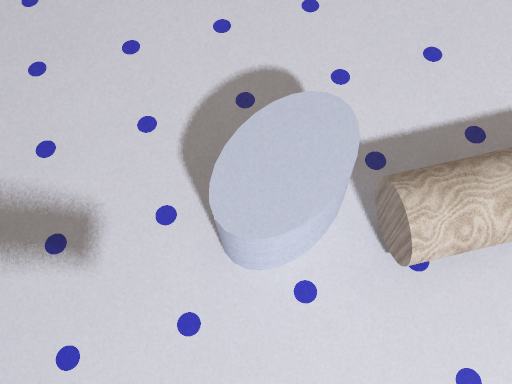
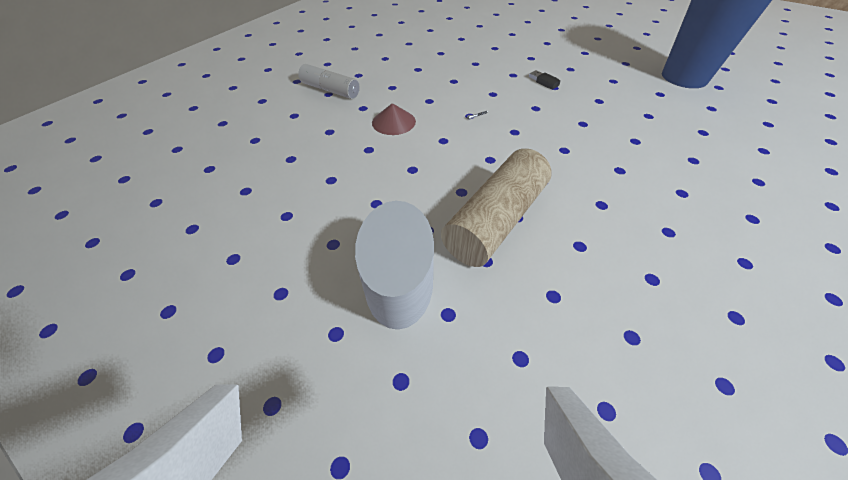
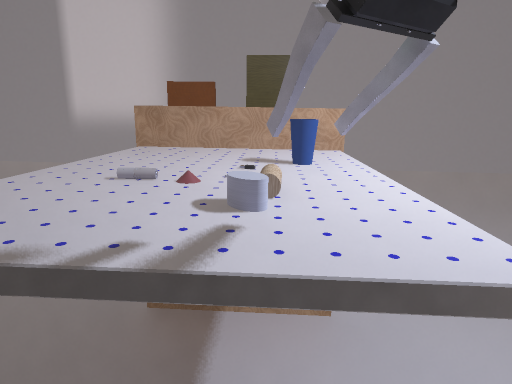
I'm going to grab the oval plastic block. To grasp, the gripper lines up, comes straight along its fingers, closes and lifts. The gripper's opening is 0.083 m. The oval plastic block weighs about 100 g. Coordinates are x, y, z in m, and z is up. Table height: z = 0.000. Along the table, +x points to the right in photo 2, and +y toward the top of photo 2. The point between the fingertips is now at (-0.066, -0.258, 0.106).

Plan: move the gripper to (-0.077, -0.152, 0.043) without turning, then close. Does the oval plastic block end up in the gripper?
Yes.

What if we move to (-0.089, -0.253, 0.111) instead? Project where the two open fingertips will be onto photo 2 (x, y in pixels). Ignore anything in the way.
(153, 388) and (460, 391)

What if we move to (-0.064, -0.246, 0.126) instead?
(231, 345) and (566, 346)
